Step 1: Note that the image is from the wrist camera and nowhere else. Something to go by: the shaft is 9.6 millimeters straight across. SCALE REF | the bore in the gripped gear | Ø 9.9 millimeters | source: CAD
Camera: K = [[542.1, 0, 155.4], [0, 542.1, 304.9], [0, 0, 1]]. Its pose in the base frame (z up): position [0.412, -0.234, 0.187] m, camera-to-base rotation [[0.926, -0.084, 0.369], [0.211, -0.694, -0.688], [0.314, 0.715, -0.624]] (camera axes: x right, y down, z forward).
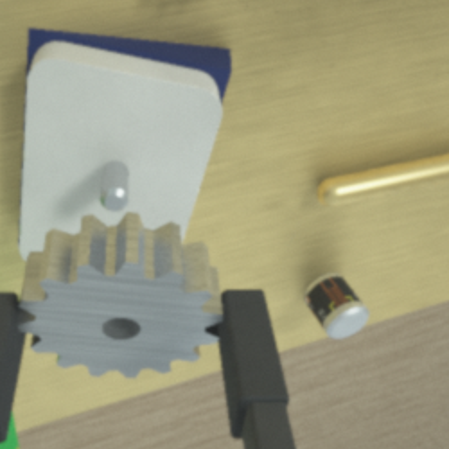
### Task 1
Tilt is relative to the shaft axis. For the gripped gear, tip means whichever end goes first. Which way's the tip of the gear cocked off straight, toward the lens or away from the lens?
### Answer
Toward

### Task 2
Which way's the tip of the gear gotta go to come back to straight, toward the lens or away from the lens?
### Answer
Away

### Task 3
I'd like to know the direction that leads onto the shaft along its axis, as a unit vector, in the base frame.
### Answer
[0.30, 0.00, -0.96]

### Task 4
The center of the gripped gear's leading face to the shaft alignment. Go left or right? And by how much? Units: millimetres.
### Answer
left, 3.3 mm

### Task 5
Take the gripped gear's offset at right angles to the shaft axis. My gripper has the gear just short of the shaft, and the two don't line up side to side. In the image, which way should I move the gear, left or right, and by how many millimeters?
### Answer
Left, 3.3 mm

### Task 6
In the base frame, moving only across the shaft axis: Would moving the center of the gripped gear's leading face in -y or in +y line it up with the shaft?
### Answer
-y

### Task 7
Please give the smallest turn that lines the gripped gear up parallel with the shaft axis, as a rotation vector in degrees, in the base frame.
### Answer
[-8, -1, -2]

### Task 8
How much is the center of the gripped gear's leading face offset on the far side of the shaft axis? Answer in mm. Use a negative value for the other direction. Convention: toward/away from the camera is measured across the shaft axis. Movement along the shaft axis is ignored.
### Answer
-7.0

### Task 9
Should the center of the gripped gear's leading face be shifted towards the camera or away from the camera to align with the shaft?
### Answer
away
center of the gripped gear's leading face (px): (122, 281)
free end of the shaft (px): (114, 202)
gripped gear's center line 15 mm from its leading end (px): (121, 328)
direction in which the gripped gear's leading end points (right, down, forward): [-0.02, -0.80, 0.59]
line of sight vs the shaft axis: 34°
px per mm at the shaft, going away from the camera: 2.5
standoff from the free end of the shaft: 46.6 mm
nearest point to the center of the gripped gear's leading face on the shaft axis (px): (109, 299)
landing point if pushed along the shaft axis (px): (124, 185)
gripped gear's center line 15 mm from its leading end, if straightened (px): (121, 322)
